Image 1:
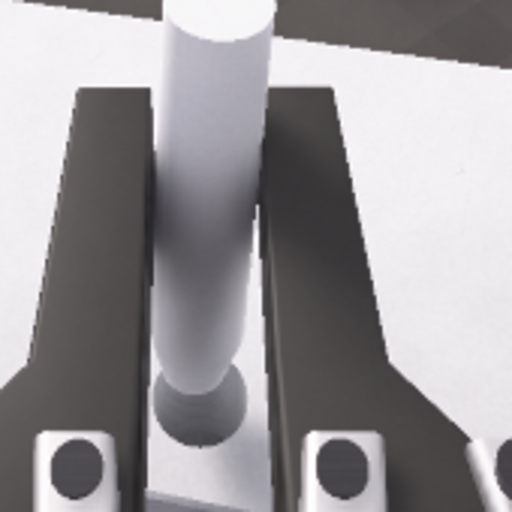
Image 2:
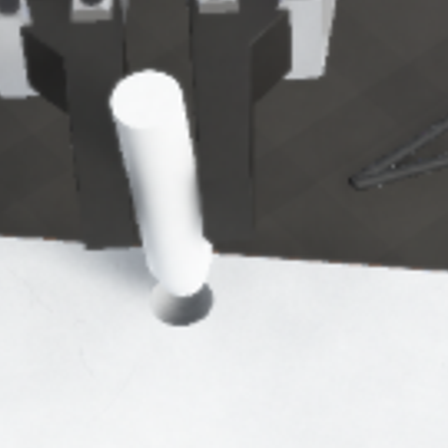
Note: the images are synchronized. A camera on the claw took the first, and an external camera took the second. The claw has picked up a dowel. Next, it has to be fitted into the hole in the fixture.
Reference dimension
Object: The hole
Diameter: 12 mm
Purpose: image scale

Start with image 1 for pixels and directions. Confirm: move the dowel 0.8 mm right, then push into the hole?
Not yet. Tilt the dowel's top 4 degrees left and 5 degrees toward the camera, pivoting on its bottom. Then make that move, and guide it straight in.

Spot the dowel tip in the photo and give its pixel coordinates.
[193, 363]

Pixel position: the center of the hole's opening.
[200, 397]

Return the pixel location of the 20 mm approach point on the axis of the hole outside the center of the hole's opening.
[198, 296]

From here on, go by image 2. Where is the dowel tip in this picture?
[183, 277]

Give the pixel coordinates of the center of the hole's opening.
[181, 300]

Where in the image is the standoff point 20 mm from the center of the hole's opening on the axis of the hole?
[175, 233]

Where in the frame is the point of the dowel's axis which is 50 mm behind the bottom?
[150, 118]

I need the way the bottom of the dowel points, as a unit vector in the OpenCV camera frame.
[0.07, 0.55, 0.83]

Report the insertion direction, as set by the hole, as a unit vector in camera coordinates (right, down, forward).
[0.02, 0.63, 0.78]

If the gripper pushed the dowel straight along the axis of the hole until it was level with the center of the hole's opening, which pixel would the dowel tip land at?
[185, 300]

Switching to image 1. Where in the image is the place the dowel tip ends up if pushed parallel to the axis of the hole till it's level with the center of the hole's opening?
[193, 396]
